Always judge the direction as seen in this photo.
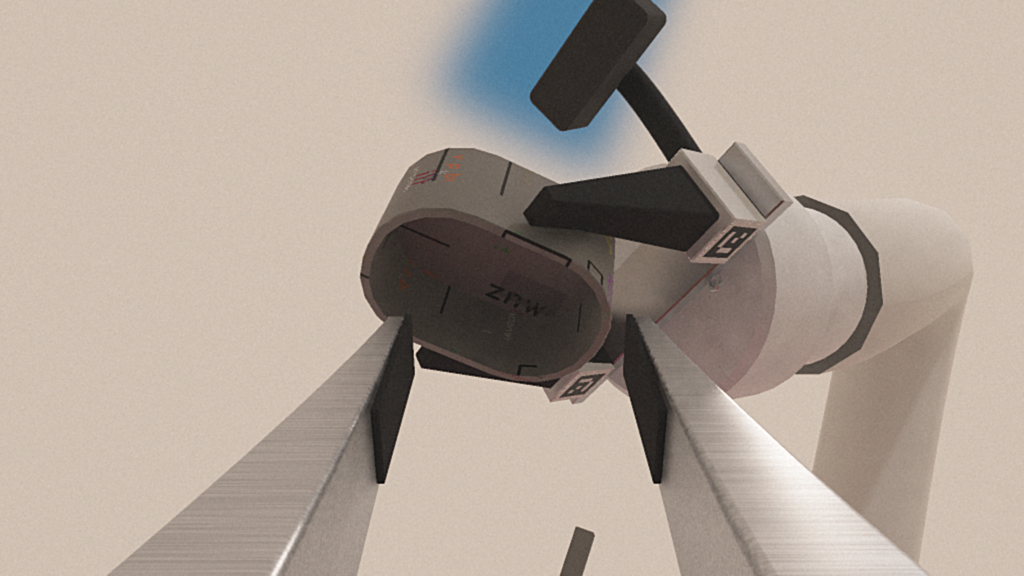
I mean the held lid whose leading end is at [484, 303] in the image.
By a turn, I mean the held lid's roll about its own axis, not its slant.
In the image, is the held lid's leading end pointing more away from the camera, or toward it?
toward

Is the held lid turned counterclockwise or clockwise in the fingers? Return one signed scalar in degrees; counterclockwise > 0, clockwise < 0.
8

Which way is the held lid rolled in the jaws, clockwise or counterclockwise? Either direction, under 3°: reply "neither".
counterclockwise
